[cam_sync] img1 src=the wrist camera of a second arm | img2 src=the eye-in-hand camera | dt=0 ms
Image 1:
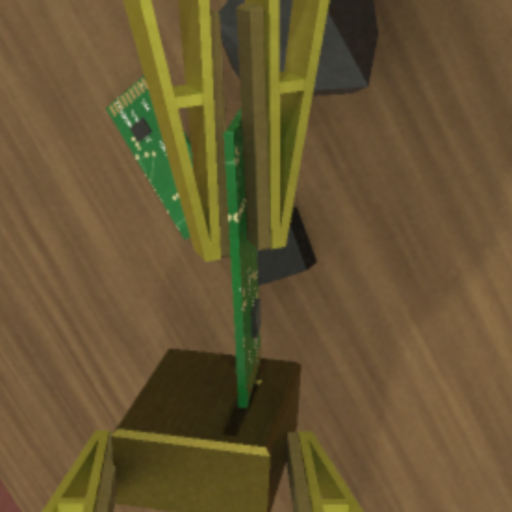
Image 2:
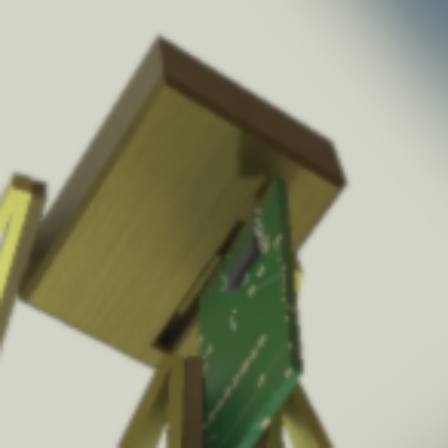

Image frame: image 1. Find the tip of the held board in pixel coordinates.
(250, 382)

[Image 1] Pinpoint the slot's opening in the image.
(241, 406)

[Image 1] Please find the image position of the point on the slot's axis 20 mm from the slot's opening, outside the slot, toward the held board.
(243, 307)

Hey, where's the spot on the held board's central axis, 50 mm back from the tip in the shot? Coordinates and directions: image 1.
(238, 119)

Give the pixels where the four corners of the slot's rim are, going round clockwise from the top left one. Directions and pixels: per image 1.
(245, 380), (258, 381), (236, 434), (221, 433)

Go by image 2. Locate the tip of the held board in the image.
(242, 239)

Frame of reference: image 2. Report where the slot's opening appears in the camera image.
(205, 289)

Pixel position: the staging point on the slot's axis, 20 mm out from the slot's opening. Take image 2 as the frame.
(215, 362)

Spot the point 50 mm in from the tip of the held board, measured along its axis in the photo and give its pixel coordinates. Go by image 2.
(247, 441)

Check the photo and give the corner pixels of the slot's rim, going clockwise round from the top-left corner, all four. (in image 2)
(240, 223), (256, 232), (171, 353), (155, 344)

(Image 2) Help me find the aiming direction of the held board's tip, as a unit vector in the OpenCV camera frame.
[-0.02, -0.56, 0.83]

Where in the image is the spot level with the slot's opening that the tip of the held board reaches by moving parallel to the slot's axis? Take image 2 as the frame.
(241, 237)

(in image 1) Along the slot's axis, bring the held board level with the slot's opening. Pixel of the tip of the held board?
(250, 384)

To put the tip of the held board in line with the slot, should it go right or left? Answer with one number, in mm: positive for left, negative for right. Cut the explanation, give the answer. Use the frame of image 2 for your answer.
+6.2

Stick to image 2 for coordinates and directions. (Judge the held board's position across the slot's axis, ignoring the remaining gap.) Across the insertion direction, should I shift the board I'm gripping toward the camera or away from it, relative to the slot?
I should shift it away from the camera.

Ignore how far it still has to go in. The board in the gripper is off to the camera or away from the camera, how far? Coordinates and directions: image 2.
To the camera, 6.9 mm.

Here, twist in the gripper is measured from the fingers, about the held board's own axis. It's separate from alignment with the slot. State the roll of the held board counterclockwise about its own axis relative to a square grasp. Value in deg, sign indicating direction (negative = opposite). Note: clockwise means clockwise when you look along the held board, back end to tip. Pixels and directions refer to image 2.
-30

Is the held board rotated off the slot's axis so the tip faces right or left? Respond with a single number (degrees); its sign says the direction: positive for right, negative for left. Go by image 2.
+4

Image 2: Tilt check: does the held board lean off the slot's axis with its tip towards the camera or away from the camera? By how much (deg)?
Away, 1°

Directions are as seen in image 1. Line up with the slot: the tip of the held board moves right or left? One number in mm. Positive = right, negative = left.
-1.7

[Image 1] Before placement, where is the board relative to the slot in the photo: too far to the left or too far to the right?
It's too far to the right.
